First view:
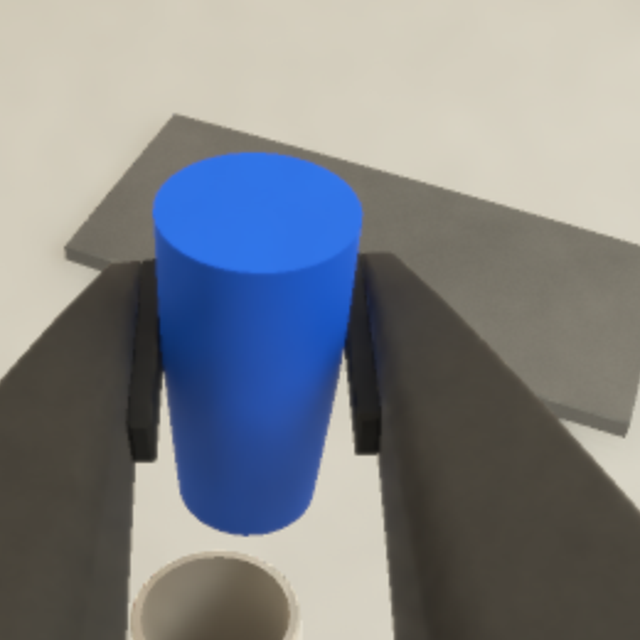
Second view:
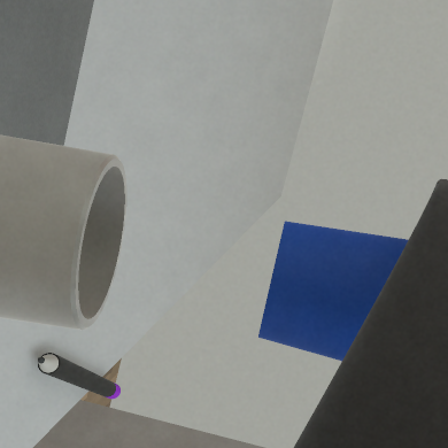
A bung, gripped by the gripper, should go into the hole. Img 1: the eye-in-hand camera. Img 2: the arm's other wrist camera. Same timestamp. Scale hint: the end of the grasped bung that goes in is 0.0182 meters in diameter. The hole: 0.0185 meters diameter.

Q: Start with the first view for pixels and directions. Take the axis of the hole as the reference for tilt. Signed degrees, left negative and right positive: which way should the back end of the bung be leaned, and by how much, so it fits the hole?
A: -4°

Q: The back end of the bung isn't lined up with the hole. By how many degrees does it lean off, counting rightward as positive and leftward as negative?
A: +4°

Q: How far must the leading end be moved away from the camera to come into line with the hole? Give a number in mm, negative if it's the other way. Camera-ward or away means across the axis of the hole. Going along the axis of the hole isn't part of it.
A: -3.6

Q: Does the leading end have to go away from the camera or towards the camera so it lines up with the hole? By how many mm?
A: towards, 3.6 mm
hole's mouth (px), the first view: (215, 614)
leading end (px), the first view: (246, 483)
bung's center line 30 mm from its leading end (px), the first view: (255, 275)
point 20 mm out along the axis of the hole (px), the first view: (204, 511)
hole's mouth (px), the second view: (103, 242)
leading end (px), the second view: (271, 278)
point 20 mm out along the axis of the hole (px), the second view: (270, 269)
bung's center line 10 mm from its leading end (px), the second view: (347, 295)
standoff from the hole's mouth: 20.0 mm
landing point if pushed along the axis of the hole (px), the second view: (113, 253)
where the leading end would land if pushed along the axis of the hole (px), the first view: (253, 588)

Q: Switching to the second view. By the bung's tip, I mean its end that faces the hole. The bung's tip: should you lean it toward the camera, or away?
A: away
